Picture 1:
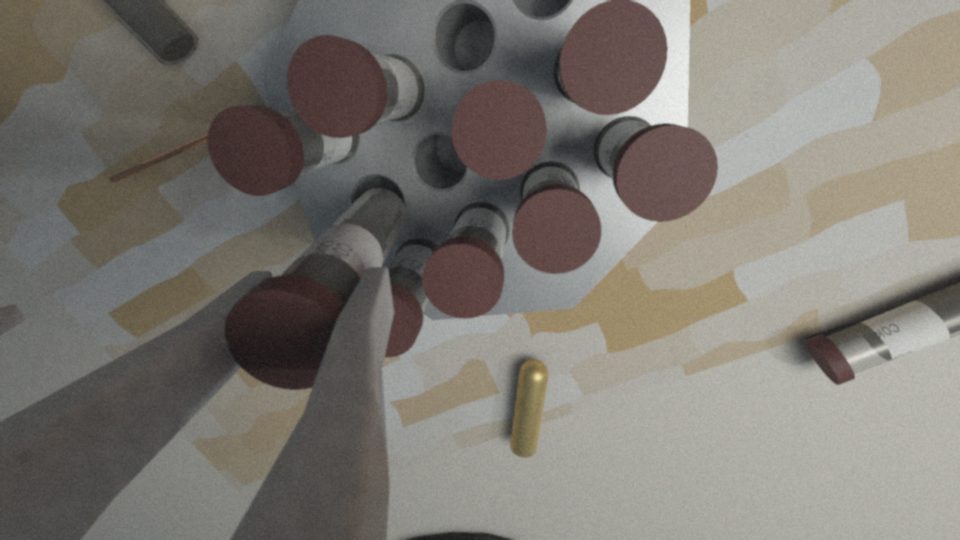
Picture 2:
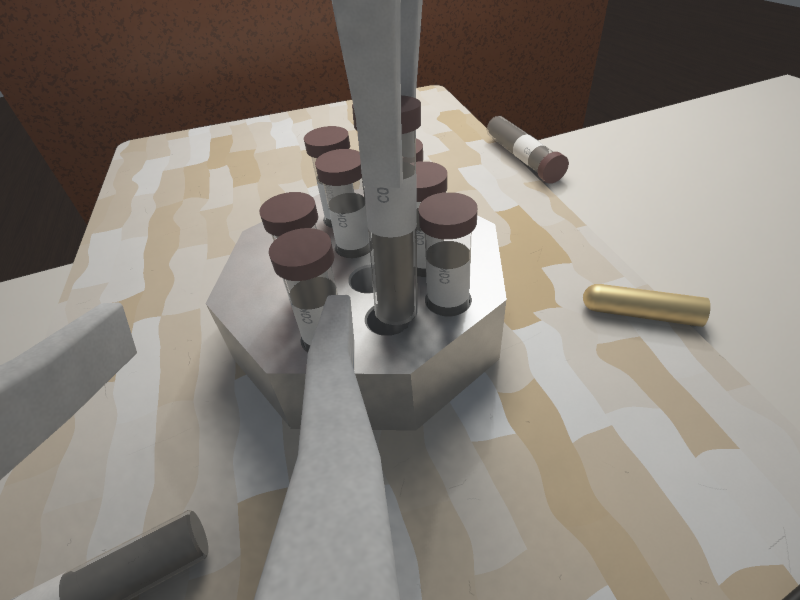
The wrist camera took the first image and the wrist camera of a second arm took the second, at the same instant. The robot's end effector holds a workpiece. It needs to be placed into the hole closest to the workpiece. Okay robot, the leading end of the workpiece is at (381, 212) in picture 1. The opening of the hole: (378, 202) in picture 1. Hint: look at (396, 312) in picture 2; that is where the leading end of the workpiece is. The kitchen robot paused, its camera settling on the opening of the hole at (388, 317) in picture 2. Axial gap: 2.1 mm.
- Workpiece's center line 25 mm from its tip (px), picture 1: (366, 232)
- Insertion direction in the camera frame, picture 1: [0.12, -0.39, 0.91]
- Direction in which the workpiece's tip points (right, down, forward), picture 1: [0.00, -0.41, 0.91]
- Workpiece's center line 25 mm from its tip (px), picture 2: (394, 268)
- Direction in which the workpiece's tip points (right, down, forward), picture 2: [0.03, 0.79, 0.61]
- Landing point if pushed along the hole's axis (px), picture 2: (396, 315)
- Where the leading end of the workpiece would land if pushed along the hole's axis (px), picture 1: (383, 210)
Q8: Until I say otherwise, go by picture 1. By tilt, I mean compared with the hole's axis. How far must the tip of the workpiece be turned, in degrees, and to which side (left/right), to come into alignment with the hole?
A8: 6.6 degrees, right
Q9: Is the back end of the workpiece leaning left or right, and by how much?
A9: Right, 6.6°
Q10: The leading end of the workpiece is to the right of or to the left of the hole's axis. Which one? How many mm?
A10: Right, 2 mm
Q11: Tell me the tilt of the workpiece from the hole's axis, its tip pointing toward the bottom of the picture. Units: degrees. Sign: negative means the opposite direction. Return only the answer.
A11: -1.1
